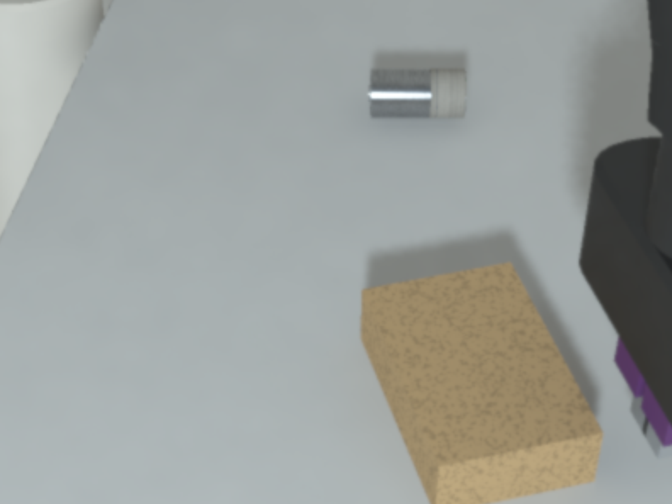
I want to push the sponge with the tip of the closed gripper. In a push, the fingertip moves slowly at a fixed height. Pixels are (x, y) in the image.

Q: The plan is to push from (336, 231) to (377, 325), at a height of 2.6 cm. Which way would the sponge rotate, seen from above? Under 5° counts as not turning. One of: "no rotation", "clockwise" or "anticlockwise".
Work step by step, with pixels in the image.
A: In the image, it goes mostly down.
The center of mass is at (474, 382). Projected to the push's height, it's at (476, 365).
The push's line passes left of the center of mass.
Pushing down, left of the center of mass, turns it counterclockwise.
Answer: anticlockwise
